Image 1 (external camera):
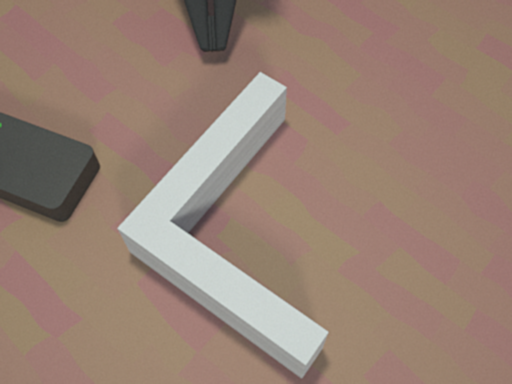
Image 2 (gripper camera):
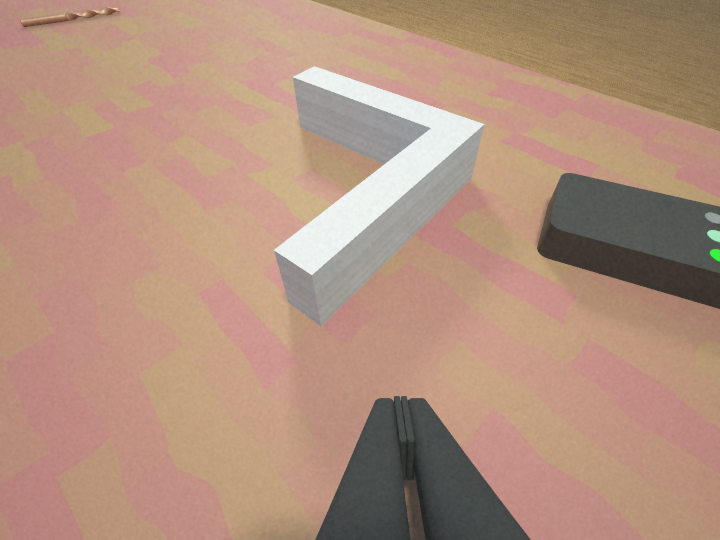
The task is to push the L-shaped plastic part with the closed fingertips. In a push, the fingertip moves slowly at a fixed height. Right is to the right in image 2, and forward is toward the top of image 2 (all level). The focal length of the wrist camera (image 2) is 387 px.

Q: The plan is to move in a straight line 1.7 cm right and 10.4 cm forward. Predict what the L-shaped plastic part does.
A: It slides along with almost no turn.

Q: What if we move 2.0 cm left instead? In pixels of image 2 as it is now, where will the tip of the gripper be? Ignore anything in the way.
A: [337, 413]
